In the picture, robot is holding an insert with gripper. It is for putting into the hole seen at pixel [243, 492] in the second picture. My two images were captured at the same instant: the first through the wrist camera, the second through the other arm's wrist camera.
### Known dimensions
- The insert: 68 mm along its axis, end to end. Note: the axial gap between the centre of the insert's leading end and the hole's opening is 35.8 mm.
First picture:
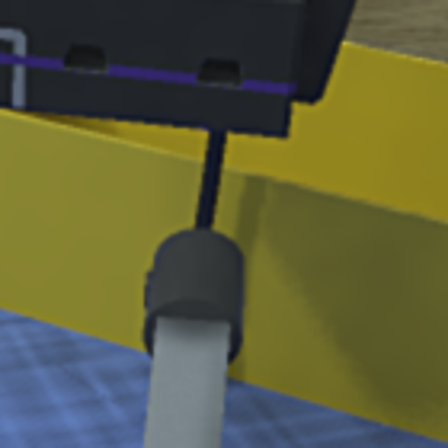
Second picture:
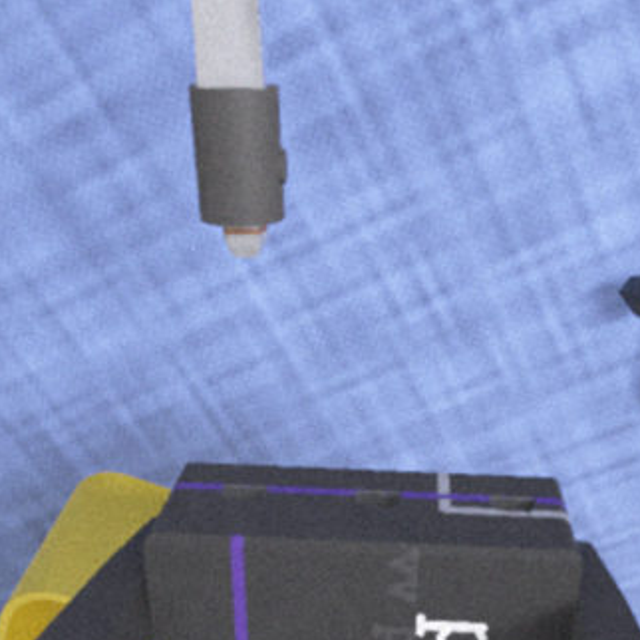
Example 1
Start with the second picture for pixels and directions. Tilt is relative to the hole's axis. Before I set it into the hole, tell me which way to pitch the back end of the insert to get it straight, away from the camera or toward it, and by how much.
Away from the camera by 1.8°
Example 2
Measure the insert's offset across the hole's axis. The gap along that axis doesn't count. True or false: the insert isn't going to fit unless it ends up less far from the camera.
True
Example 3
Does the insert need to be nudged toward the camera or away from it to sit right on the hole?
Toward it
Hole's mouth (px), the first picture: (220, 72)
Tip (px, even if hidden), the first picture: (201, 244)
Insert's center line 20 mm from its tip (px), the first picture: (194, 319)
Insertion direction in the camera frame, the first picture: [0.07, -0.54, 0.84]
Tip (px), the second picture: (245, 255)
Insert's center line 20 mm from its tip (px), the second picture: (236, 118)
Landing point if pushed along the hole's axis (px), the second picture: (253, 462)
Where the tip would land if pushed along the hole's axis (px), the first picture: (215, 132)
